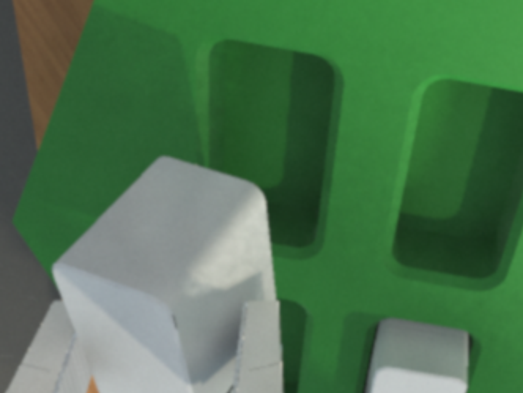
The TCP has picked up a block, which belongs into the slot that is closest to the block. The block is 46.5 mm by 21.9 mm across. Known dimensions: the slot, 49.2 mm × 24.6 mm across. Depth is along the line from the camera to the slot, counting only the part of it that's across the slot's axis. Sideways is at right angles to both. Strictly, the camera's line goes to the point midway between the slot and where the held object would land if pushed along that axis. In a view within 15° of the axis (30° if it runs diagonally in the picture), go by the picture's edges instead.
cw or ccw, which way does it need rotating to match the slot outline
cw
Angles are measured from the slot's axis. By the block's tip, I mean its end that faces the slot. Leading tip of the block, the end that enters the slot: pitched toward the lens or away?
Toward the lens
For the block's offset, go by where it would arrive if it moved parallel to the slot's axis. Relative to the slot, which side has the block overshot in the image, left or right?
Left
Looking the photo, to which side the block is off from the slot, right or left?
Left
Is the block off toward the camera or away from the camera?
away from the camera
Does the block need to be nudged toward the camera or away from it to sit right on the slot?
Toward it
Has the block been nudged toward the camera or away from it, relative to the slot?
Away from it
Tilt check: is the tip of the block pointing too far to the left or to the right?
right
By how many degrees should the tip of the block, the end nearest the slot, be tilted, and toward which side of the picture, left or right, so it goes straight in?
14.6° to the left
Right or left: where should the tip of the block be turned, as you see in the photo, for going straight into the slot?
left
